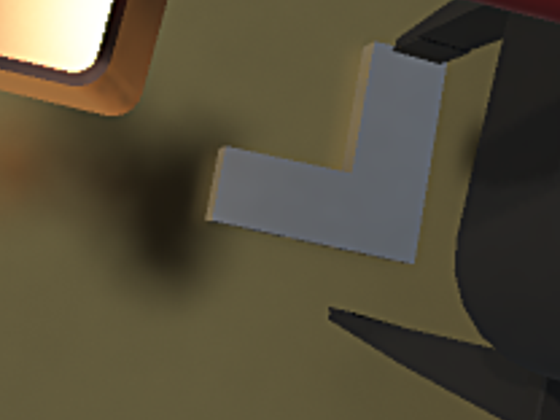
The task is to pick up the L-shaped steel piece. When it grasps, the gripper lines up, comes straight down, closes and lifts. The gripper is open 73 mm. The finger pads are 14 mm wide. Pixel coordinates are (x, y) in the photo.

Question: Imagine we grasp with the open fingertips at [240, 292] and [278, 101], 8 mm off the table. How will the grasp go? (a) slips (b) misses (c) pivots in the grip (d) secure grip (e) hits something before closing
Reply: d
